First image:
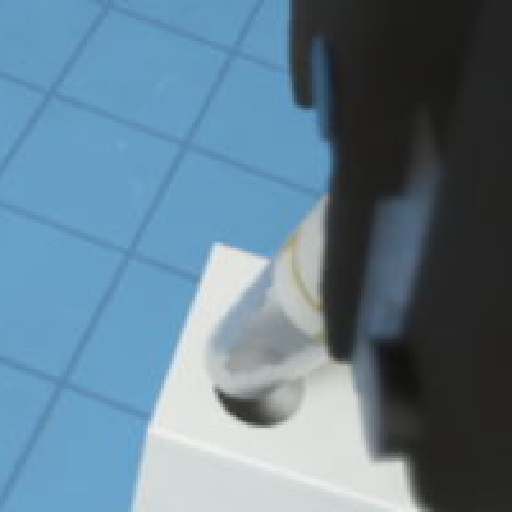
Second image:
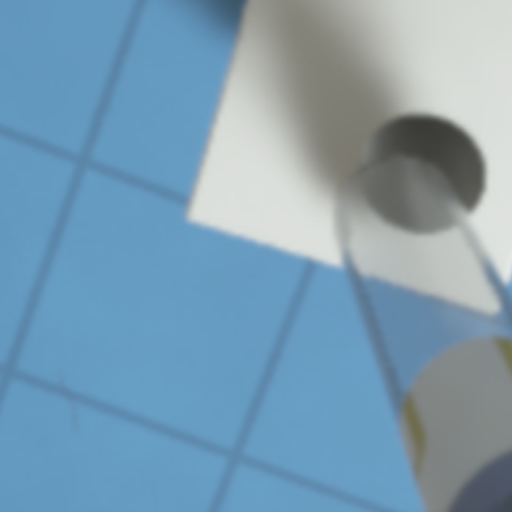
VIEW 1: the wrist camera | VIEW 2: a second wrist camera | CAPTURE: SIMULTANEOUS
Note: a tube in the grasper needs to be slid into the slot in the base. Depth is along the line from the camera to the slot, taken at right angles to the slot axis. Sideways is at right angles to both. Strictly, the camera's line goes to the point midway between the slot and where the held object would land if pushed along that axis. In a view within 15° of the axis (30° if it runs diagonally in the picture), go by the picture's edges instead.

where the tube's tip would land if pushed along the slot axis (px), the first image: (241, 370)
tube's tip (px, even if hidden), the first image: (246, 355)
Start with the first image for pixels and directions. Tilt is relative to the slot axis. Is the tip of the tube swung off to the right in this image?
No.
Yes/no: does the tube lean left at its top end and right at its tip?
no
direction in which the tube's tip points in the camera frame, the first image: [-0.20, 0.22, 0.95]
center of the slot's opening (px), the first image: (259, 385)
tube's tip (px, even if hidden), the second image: (393, 213)
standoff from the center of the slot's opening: 5 mm
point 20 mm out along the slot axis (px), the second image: (393, 251)
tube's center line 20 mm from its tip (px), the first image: (277, 329)
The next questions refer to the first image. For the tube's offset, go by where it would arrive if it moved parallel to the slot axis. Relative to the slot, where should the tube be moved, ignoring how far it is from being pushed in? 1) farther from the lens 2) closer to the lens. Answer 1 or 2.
2
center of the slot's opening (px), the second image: (422, 174)
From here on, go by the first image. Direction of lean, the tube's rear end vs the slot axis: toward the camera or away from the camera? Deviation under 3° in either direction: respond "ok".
toward
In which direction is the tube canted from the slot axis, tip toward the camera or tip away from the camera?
away
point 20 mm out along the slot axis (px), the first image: (284, 320)
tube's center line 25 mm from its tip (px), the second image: (435, 308)
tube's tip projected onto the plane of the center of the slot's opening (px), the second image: (400, 196)
